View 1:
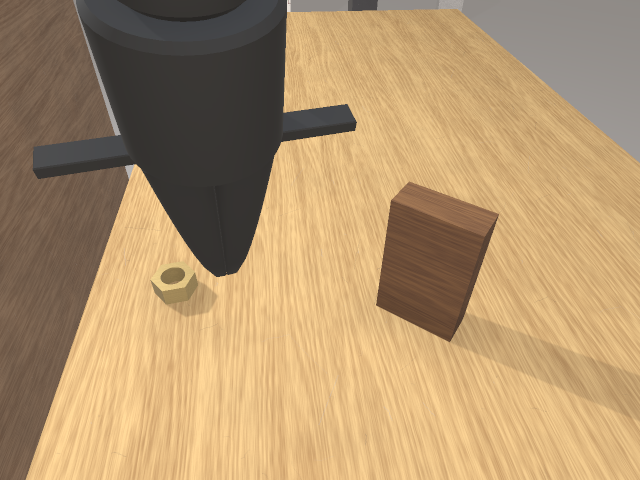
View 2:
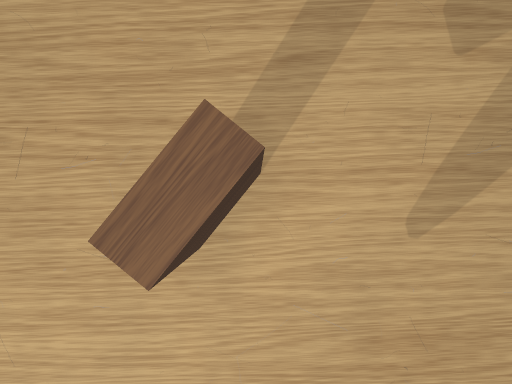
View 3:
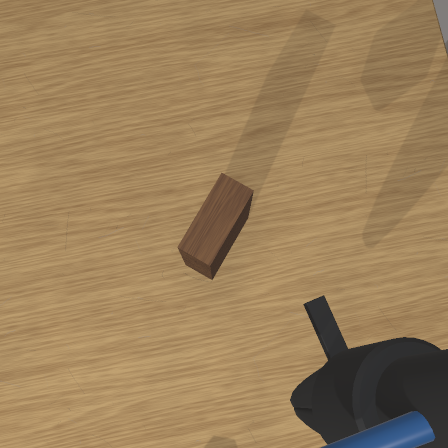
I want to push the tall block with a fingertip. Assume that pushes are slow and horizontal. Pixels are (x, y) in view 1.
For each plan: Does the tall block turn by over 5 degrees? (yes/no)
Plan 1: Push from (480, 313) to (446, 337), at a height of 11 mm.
yes
